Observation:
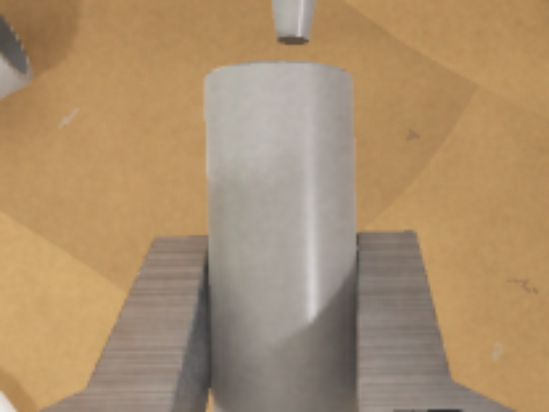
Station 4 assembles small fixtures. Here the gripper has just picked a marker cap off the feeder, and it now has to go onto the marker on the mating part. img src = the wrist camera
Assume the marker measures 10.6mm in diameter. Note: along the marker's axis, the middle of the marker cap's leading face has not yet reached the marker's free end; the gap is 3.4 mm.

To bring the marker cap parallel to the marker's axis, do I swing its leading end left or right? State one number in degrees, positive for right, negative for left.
3
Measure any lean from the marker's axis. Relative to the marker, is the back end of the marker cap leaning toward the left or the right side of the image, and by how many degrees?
Toward the right side, 3 degrees
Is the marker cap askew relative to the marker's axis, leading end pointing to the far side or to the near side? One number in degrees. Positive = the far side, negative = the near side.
-2
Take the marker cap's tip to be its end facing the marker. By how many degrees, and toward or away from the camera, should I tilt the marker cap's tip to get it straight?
2 degrees, away from the camera.
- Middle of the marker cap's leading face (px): [278, 76]
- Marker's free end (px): [292, 40]
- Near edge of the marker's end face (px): [293, 36]
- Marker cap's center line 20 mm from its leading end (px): [283, 274]
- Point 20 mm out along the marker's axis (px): [288, 239]
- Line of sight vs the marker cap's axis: 78°
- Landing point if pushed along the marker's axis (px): [279, 42]
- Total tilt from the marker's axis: 3°
